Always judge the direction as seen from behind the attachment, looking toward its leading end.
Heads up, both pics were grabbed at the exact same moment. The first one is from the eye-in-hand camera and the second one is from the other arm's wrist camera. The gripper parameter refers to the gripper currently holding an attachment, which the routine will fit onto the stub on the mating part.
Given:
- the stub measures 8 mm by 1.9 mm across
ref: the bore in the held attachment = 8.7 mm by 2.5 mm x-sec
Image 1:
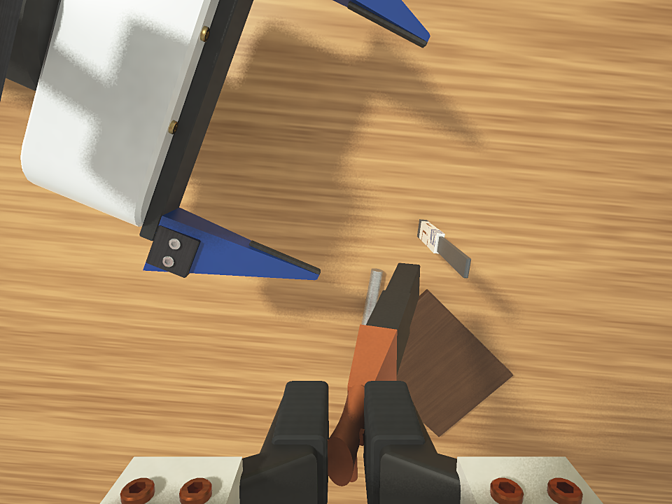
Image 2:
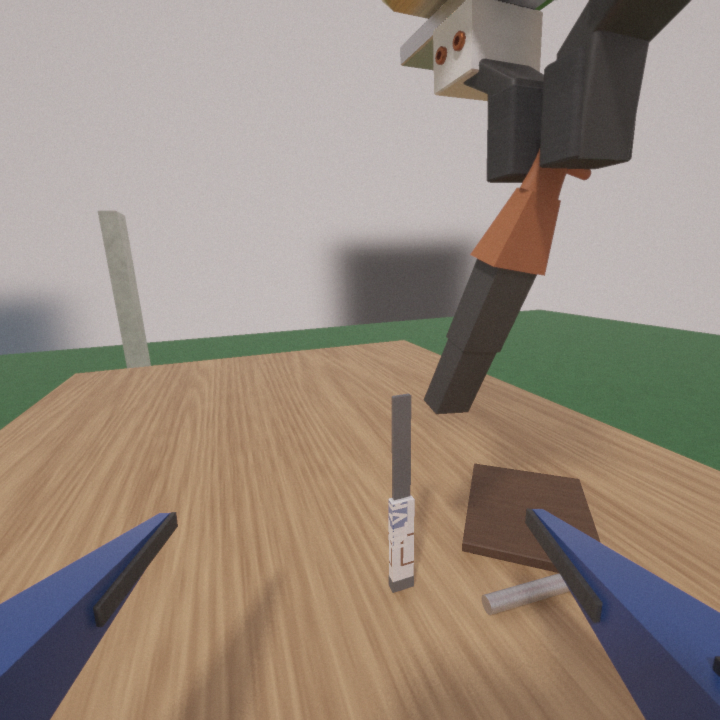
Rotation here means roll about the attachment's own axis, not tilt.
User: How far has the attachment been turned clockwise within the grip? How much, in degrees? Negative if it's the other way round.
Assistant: -3

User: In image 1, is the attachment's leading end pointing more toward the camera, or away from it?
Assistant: away

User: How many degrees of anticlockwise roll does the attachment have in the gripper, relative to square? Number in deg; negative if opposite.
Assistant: 3
